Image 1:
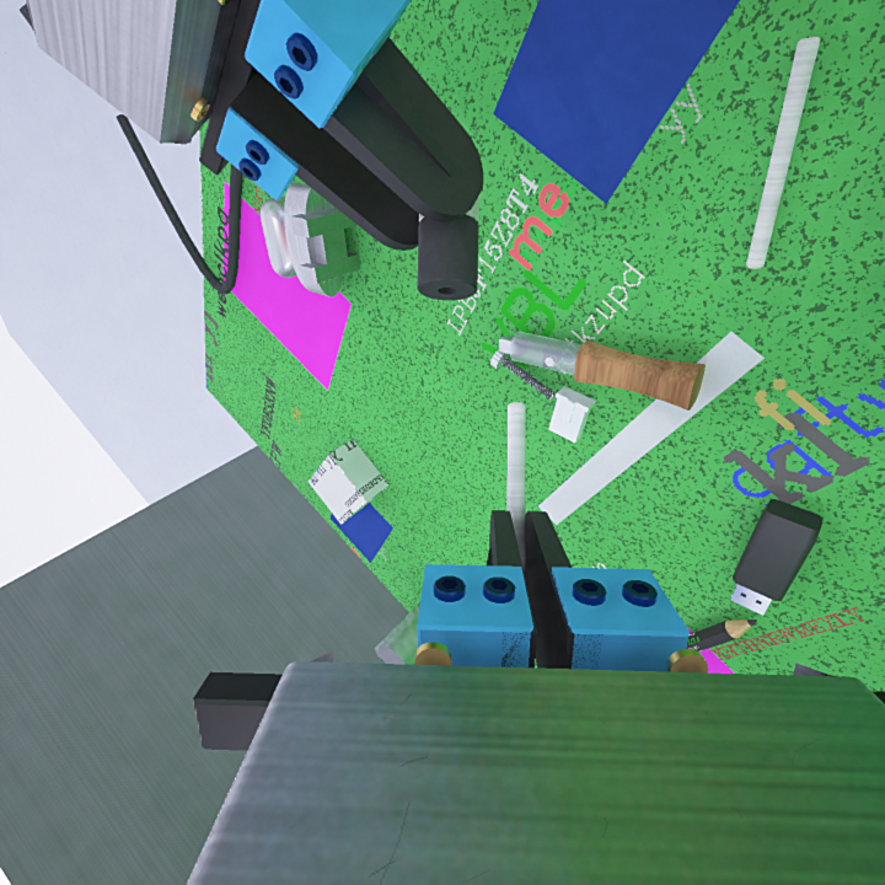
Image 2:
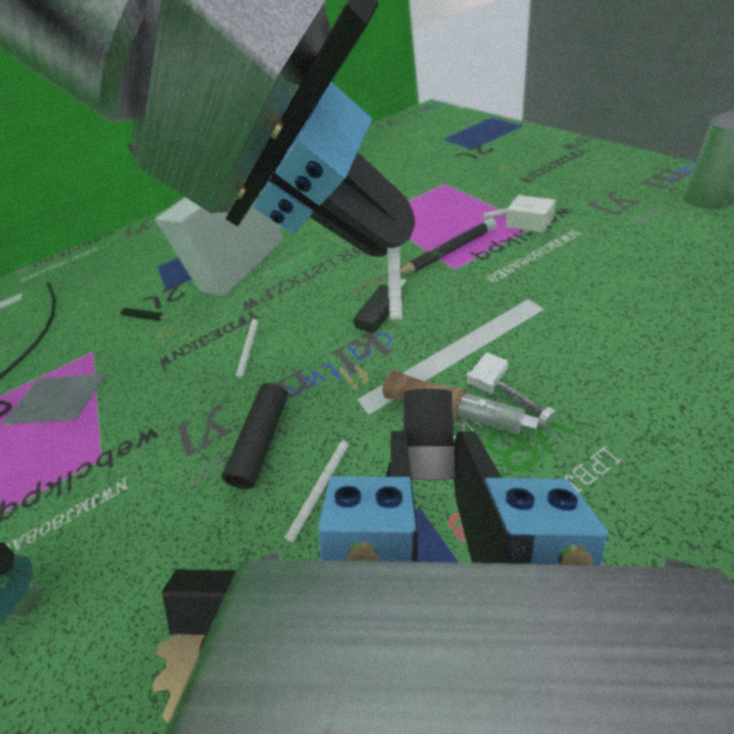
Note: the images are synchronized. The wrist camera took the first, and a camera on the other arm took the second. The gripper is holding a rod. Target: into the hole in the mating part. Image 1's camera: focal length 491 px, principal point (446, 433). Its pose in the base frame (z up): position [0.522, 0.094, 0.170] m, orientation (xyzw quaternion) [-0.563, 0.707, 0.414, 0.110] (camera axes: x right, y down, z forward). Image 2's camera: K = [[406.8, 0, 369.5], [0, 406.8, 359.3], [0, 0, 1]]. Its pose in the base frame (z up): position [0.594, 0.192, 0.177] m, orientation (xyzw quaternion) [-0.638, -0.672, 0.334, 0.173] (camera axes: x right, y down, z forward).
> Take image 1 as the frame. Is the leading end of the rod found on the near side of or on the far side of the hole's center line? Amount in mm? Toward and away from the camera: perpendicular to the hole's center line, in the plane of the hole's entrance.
Far side, 2.1 mm
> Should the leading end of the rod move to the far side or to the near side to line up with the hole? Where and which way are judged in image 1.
Near side
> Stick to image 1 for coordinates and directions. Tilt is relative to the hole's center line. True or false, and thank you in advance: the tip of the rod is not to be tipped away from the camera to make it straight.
True
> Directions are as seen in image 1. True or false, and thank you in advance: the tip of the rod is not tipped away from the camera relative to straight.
False
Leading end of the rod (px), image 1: (516, 403)
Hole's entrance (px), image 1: (447, 291)
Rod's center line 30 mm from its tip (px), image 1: (516, 526)
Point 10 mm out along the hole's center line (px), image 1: (446, 330)
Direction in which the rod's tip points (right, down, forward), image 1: [0.02, -1.00, 0.10]
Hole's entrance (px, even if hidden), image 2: (427, 391)
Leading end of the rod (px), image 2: (396, 320)
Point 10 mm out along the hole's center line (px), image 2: (426, 359)
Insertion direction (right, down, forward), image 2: [-0.01, 0.98, -0.20]
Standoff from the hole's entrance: 27.7 mm
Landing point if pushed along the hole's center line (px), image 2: (396, 396)
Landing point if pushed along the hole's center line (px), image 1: (518, 294)
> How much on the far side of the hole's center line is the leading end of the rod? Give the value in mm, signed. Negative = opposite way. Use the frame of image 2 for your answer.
14.9
